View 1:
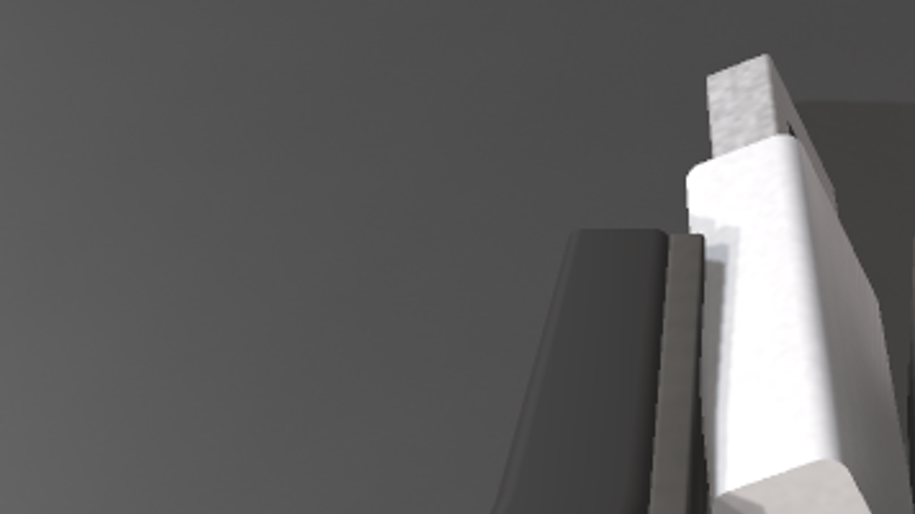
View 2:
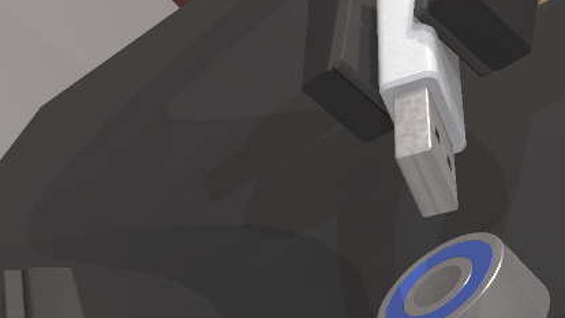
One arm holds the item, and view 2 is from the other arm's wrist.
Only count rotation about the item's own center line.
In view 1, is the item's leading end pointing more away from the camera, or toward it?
Away
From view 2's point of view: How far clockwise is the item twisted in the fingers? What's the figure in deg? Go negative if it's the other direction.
22
